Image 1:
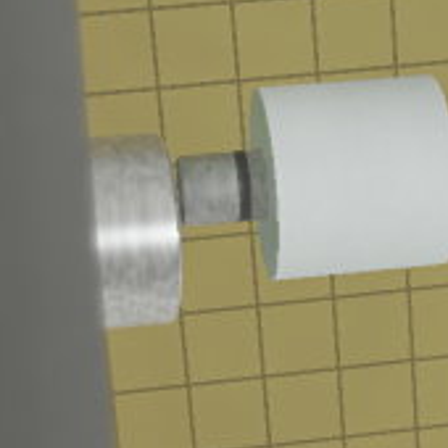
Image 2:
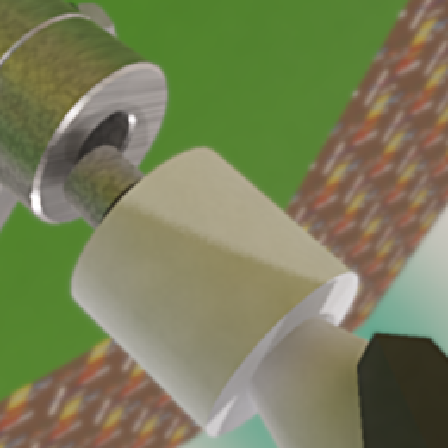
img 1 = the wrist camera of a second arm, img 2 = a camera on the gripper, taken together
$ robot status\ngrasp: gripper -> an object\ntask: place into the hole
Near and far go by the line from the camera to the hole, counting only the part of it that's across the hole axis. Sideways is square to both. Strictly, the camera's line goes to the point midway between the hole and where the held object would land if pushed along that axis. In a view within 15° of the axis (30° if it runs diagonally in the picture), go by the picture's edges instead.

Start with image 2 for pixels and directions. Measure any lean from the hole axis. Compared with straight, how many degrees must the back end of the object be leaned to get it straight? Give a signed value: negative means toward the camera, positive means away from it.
-2°
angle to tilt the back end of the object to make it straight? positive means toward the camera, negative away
+2°
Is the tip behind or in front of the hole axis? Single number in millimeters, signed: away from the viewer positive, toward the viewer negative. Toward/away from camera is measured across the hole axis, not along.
-2
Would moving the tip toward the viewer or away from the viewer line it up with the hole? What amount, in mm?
2 mm away
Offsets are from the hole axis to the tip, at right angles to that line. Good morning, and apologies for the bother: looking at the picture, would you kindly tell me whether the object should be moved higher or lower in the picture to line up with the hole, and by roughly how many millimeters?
Higher, by 3 mm
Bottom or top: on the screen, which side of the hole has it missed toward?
bottom
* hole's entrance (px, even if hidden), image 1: (165, 227)
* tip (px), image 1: (179, 191)
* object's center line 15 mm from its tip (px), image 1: (336, 177)
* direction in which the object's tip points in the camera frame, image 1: [-0.98, 0.09, -0.18]
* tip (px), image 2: (88, 172)
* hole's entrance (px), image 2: (104, 146)
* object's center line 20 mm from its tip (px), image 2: (243, 318)
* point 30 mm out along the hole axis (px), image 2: (359, 342)
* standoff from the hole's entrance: 1 mm
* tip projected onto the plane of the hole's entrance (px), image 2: (77, 164)
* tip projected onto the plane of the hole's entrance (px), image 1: (165, 192)
